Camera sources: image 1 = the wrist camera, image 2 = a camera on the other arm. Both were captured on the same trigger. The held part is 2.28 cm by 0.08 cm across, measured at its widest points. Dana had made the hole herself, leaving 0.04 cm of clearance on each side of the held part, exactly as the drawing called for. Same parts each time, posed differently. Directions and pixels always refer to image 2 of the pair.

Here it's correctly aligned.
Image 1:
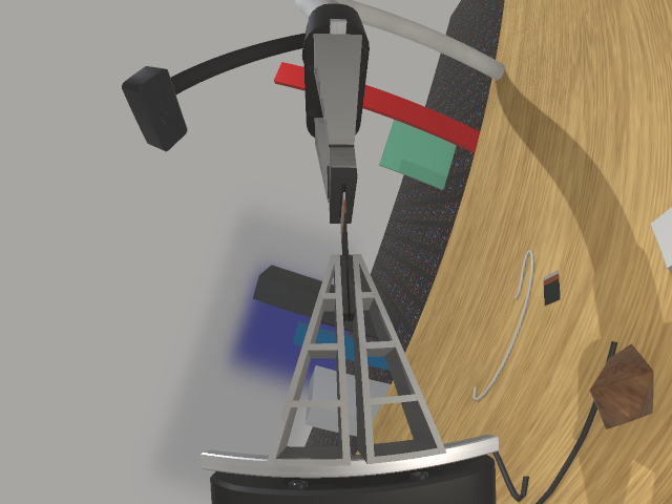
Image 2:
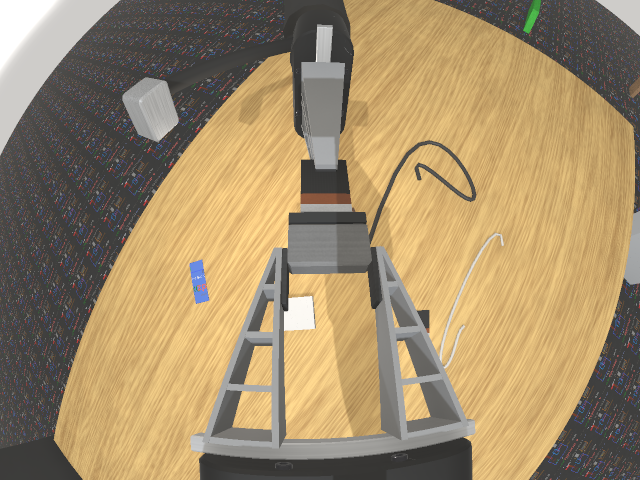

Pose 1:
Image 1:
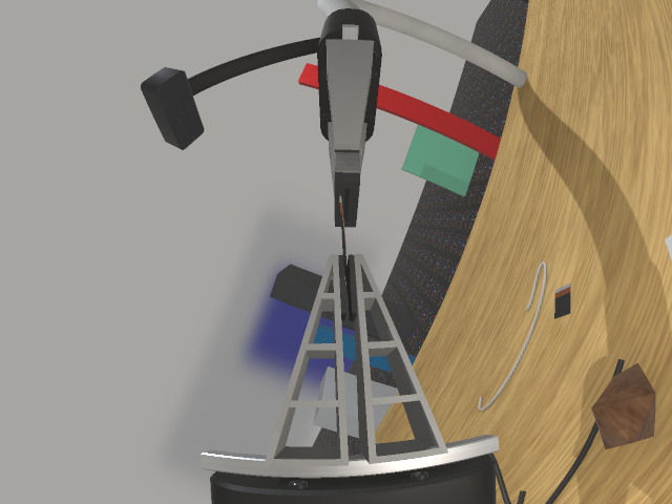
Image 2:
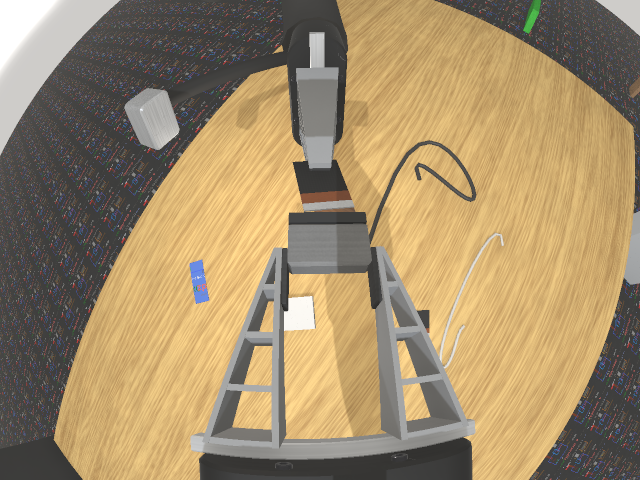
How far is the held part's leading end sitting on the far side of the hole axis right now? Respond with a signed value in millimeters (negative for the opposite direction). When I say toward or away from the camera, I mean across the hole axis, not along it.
-1.3
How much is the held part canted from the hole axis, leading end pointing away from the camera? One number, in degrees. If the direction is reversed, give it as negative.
-2.9
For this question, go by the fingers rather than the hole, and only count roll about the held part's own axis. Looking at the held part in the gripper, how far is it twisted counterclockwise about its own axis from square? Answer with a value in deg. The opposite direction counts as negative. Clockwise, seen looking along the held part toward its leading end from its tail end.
6.8
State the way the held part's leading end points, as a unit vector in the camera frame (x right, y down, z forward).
[0.22, 0.83, -0.52]

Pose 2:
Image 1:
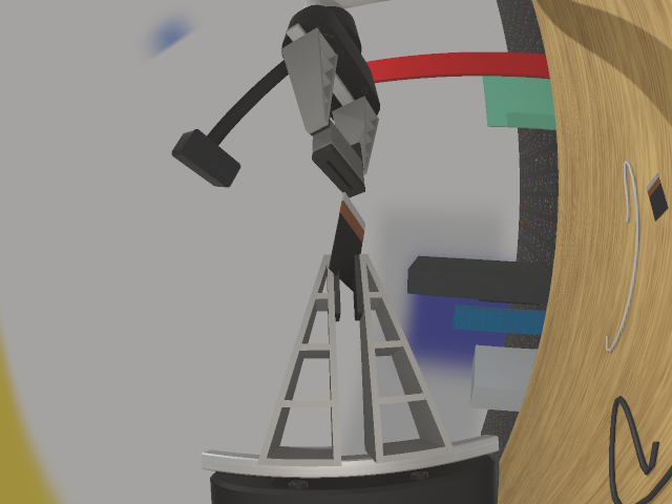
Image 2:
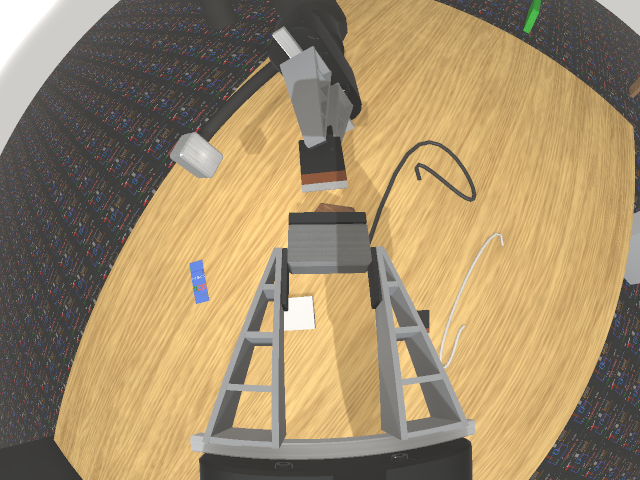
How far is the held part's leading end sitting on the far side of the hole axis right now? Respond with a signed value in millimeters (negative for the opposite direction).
5.9
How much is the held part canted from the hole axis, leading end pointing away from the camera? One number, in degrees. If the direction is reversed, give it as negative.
11.4
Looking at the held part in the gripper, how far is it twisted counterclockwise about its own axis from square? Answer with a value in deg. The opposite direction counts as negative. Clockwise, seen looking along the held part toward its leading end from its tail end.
27.6
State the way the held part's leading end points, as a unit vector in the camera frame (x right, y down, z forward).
[0.10, 0.95, -0.30]

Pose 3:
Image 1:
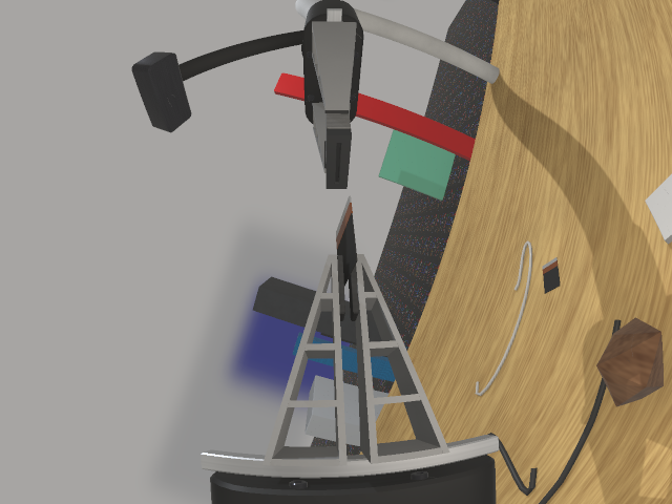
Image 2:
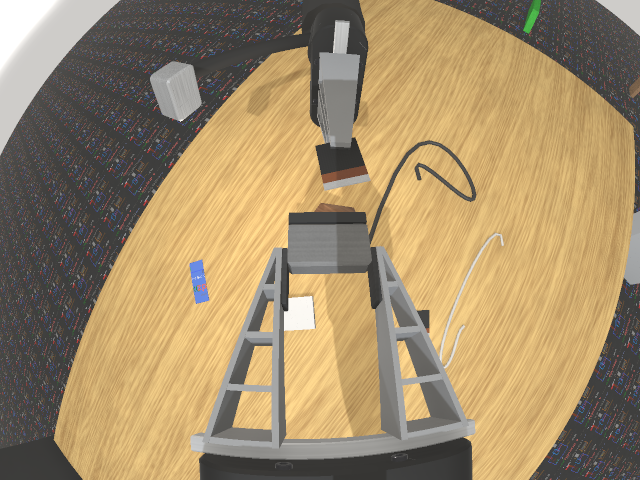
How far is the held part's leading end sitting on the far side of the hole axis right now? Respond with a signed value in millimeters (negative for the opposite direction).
3.2
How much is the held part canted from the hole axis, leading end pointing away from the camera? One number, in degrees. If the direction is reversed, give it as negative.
0.8
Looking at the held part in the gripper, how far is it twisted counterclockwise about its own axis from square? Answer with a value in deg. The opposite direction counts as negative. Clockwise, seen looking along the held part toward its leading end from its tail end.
-12.1
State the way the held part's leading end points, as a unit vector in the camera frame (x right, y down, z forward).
[0.15, 0.87, -0.47]

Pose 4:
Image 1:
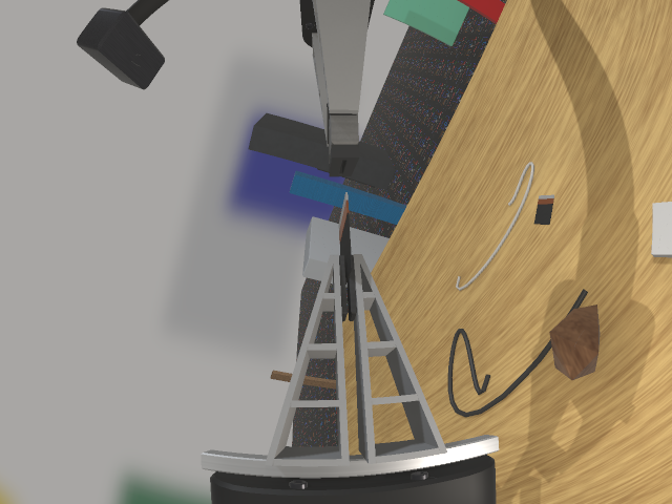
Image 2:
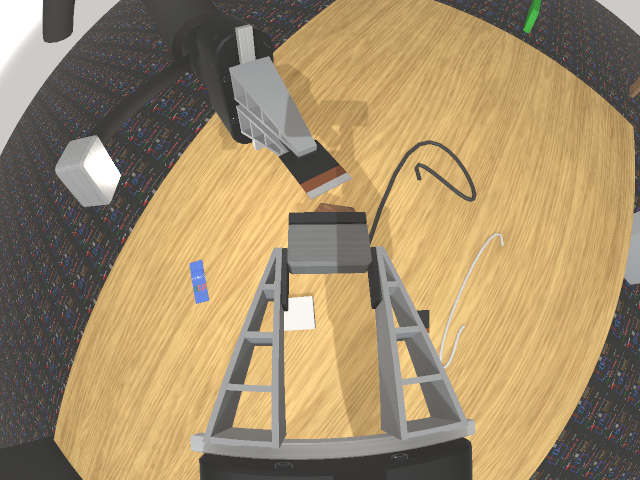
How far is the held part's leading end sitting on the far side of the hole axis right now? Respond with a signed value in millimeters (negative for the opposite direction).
0.2
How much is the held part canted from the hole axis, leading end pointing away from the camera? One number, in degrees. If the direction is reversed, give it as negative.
4.1
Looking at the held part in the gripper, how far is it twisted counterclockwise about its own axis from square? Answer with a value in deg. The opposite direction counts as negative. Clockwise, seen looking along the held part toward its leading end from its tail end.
-4.5
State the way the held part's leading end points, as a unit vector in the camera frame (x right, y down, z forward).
[0.54, 0.76, -0.38]
